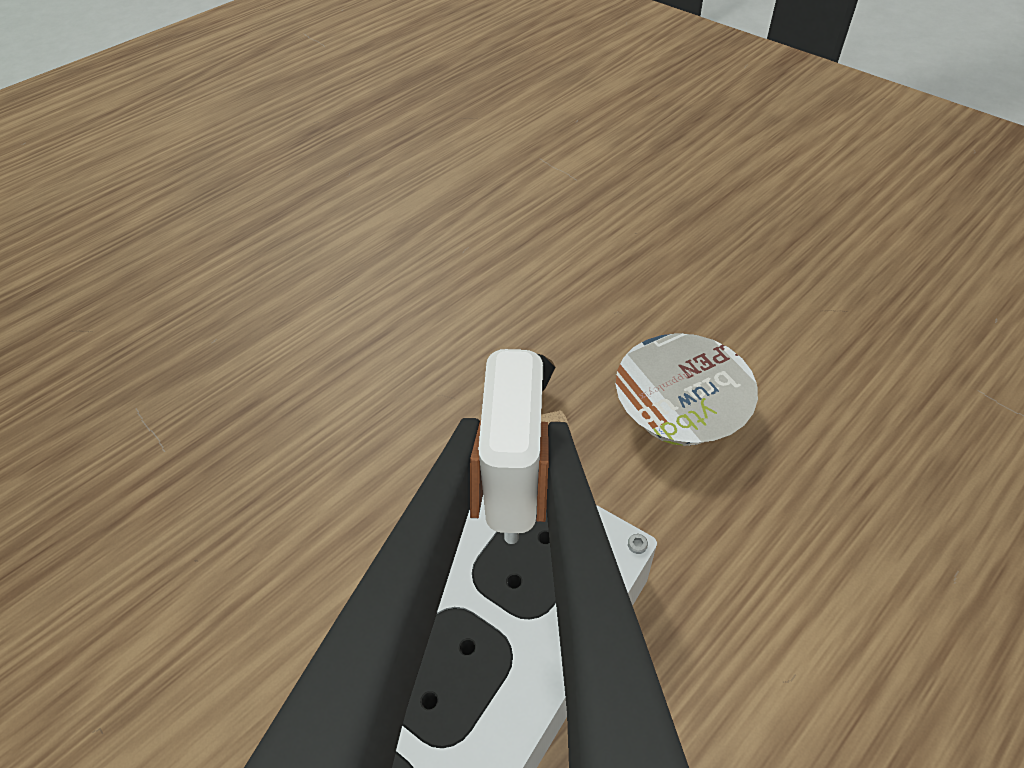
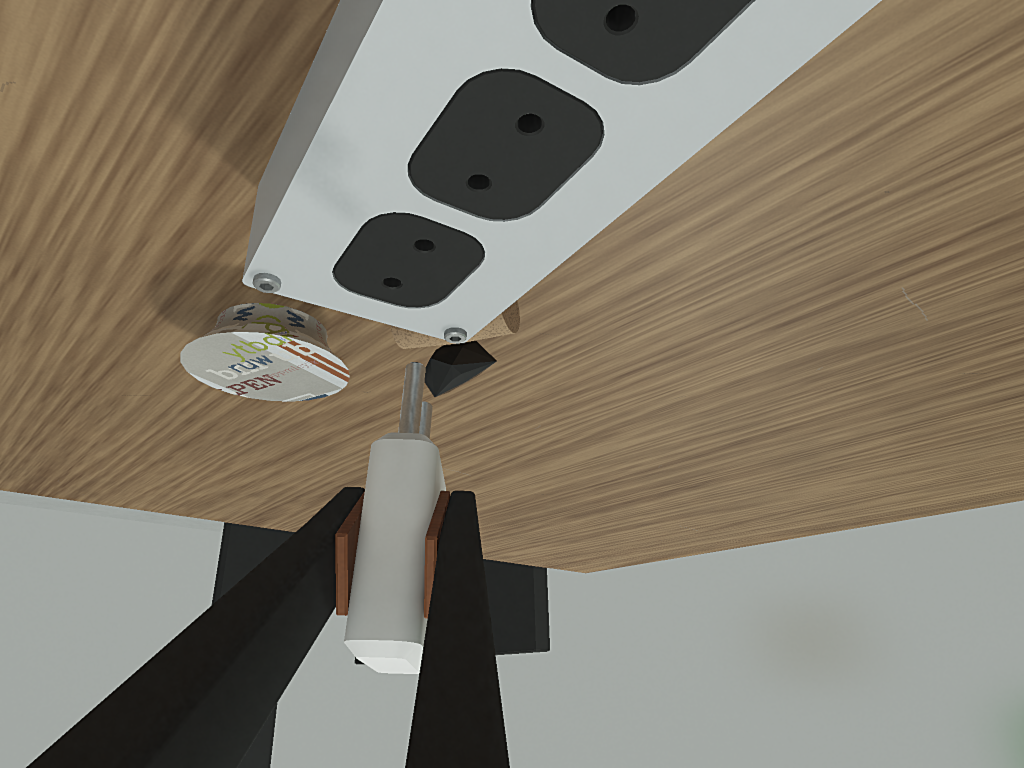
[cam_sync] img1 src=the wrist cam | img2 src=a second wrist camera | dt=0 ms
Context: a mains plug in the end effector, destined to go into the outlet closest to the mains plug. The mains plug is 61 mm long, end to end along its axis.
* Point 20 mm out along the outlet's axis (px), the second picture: (403, 336)
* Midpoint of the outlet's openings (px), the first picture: (530, 558)
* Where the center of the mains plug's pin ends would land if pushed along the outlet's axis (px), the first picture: (518, 553)
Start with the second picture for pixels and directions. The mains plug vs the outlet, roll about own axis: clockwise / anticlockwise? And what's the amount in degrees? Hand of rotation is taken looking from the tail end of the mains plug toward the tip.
32° anticlockwise
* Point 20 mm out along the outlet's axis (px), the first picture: (528, 532)
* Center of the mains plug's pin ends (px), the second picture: (420, 386)
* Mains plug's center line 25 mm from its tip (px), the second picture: (409, 487)
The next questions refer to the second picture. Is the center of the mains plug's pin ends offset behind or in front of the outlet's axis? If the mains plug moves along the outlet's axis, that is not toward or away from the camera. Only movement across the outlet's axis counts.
Behind
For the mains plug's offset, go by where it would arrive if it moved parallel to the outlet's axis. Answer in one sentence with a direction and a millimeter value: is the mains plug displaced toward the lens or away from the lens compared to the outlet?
It is displaced 1 mm away from the lens.
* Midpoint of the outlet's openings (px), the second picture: (407, 265)
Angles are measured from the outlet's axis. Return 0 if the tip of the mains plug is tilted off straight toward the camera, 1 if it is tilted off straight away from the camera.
1
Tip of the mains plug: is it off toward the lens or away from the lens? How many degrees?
Away from the lens, 4°
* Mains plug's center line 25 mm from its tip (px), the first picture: (512, 470)
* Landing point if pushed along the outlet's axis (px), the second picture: (424, 270)
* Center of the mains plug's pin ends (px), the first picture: (513, 508)
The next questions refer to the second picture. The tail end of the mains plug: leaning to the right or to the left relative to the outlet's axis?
Left
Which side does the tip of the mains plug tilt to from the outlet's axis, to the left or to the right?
Right
